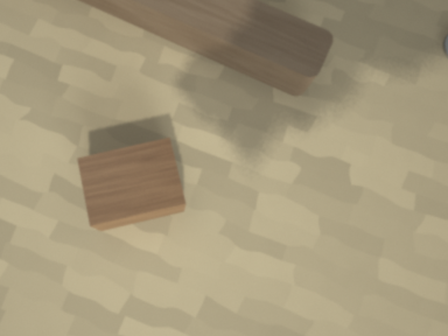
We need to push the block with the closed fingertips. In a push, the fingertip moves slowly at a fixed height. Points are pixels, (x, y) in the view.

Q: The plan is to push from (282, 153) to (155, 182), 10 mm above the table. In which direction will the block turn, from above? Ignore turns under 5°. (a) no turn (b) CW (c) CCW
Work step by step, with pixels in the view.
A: In the view, it goes mostly left.
The center of mass is at (133, 186).
The push's line passes through the center of mass.
Pushing left, through the center of mass, slides it with almost no turn.
Answer: a
